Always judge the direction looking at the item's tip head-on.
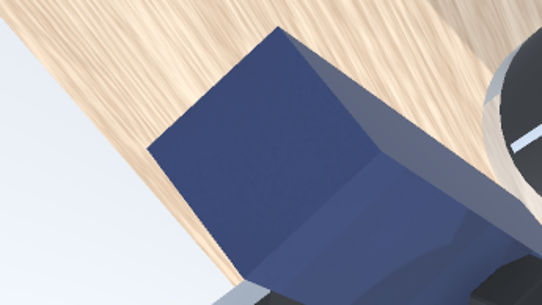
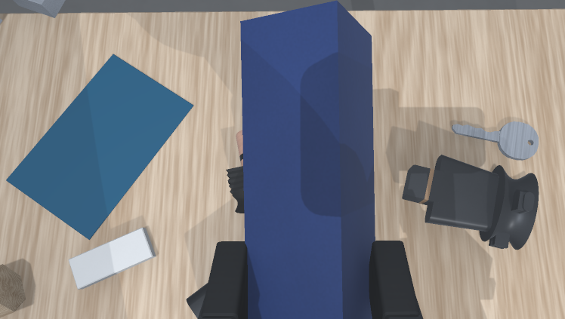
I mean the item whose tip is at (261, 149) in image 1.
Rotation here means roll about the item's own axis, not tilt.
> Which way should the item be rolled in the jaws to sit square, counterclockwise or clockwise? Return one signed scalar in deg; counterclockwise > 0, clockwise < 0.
26

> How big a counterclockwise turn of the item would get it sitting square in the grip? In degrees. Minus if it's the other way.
26
